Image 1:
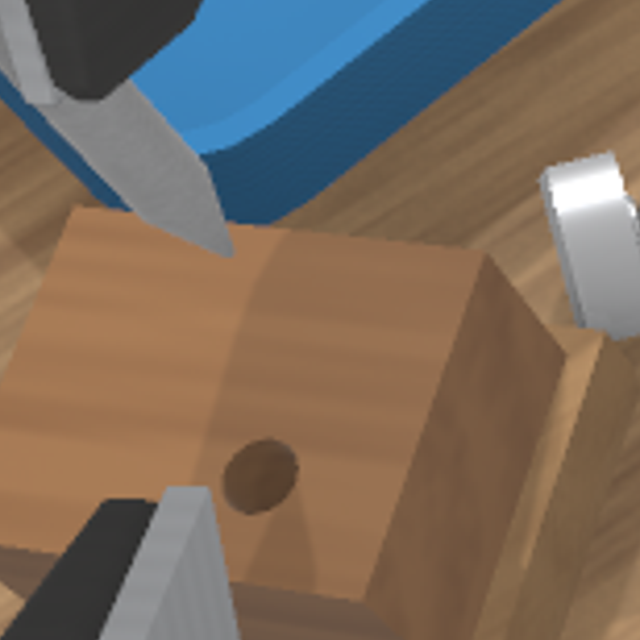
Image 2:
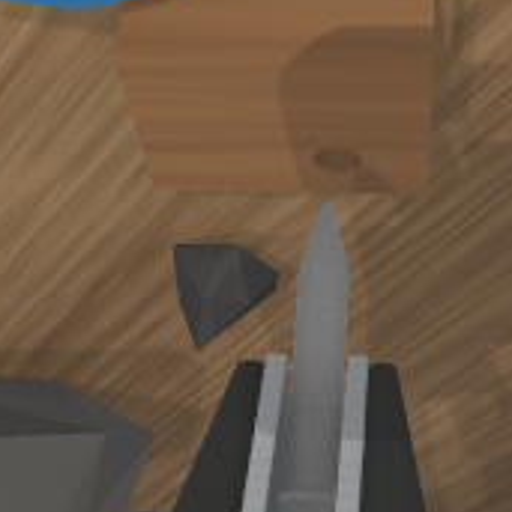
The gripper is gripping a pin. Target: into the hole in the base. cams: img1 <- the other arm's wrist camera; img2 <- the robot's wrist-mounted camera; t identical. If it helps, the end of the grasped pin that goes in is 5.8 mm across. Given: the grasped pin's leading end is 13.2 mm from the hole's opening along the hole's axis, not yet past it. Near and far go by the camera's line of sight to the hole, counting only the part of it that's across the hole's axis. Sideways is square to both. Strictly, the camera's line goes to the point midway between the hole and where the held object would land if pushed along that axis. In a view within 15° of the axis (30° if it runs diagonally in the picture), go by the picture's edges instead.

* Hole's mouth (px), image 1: [259, 476]
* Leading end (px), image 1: [229, 253]
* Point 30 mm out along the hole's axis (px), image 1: [51, 279]
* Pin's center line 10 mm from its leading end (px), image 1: [162, 180]
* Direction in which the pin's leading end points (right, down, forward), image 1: [0.25, 0.43, 0.87]
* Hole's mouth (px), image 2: [337, 159]
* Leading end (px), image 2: [328, 202]
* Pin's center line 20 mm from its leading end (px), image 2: [319, 356]
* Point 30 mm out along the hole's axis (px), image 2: [326, 371]
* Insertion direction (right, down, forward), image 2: [0.04, -0.91, 0.40]
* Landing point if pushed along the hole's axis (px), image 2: [333, 109]
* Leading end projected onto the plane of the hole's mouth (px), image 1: [310, 339]
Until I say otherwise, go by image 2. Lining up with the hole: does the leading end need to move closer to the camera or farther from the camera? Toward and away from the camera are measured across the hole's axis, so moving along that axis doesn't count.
Farther
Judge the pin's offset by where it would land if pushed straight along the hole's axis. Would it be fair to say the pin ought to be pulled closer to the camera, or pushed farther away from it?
pushed
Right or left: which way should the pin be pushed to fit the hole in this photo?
It should be pushed to the right.
